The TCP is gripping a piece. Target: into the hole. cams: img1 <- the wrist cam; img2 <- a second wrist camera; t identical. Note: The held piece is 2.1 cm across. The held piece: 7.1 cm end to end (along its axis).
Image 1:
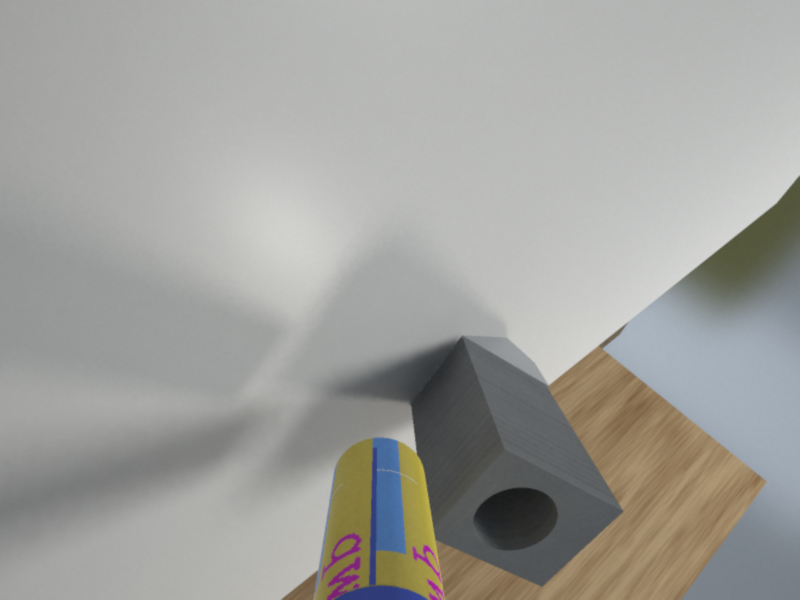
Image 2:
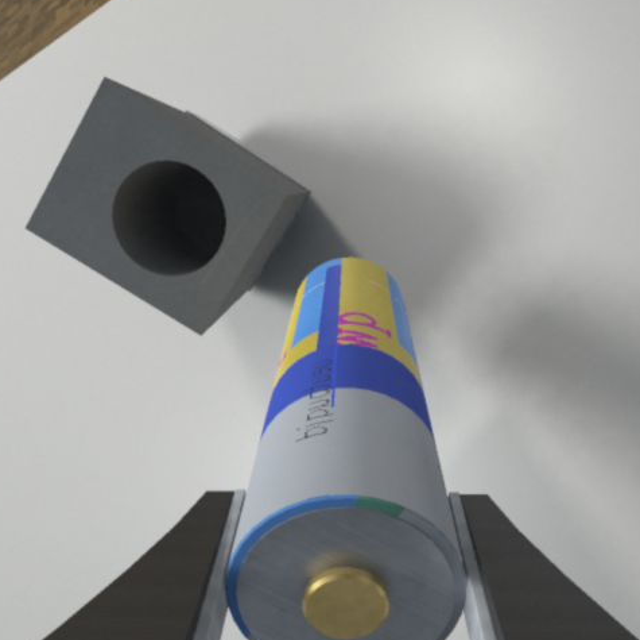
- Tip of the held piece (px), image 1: (379, 477)
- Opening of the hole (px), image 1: (515, 520)
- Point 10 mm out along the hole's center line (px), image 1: (527, 555)
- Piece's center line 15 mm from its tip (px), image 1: (379, 523)
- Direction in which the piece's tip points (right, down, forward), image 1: [-0.04, -0.23, 0.97]
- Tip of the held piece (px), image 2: (349, 309)
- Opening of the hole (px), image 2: (169, 219)
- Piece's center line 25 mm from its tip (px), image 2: (348, 366)
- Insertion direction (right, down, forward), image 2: [0.01, -0.21, 0.98]
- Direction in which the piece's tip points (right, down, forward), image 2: [0.01, -0.37, 0.93]
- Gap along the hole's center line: 1.7 mm
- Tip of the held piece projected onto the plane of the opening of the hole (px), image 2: (349, 307)
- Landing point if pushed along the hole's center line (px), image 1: (379, 471)

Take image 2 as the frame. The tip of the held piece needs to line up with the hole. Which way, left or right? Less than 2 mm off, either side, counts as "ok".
Left

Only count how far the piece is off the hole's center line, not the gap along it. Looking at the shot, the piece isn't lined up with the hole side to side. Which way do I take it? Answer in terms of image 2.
Left

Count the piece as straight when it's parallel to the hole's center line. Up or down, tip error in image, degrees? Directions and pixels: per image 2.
Up 10°

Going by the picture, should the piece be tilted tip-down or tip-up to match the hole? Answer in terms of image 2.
tip-down

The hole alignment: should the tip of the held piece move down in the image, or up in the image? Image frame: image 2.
Up

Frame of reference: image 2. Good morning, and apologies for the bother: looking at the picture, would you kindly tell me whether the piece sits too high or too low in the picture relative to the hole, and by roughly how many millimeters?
Too low, by 17.0 mm
